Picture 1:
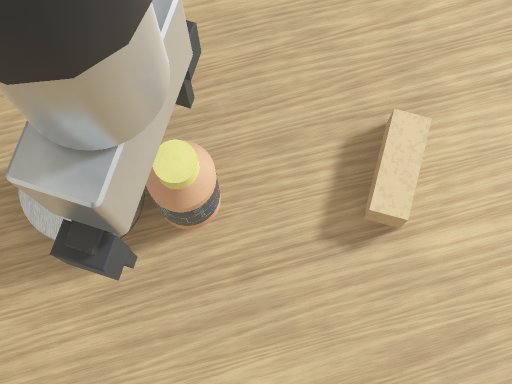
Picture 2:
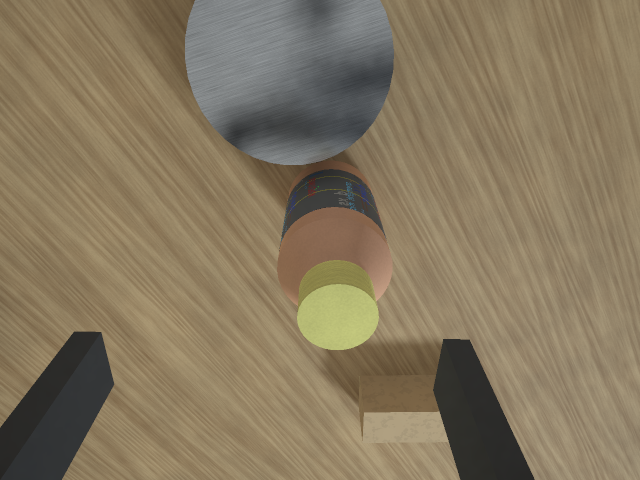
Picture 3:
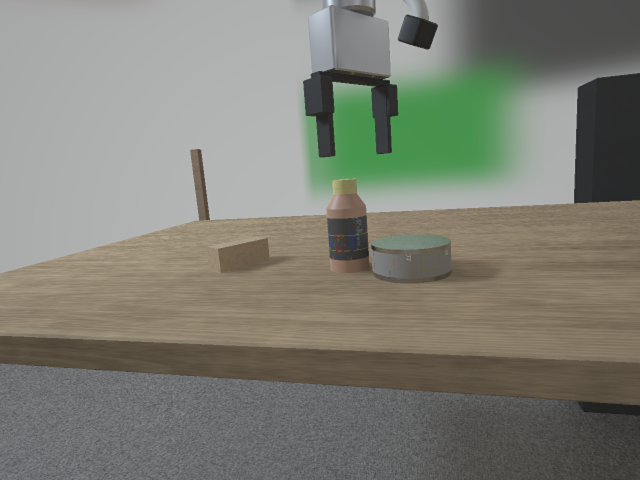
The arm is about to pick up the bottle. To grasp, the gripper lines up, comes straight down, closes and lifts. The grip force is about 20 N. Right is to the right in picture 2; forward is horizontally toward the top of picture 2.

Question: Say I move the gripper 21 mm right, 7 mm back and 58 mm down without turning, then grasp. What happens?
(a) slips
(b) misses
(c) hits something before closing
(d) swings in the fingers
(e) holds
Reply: e
